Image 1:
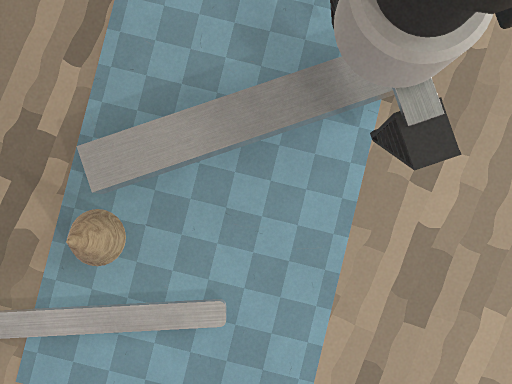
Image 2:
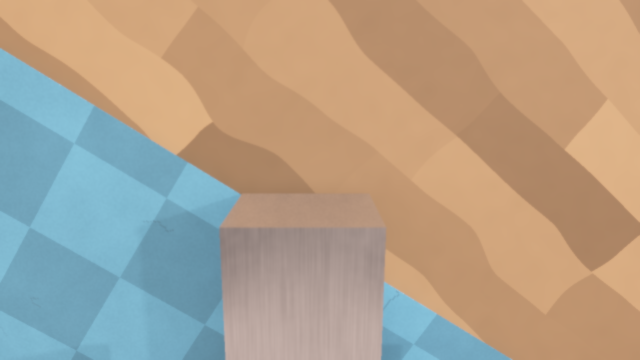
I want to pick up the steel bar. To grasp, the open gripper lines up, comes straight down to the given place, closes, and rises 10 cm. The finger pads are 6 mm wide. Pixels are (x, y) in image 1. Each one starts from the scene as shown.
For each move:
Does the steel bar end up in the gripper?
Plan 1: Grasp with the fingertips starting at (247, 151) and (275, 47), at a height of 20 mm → No
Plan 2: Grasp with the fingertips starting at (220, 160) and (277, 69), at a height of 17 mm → No
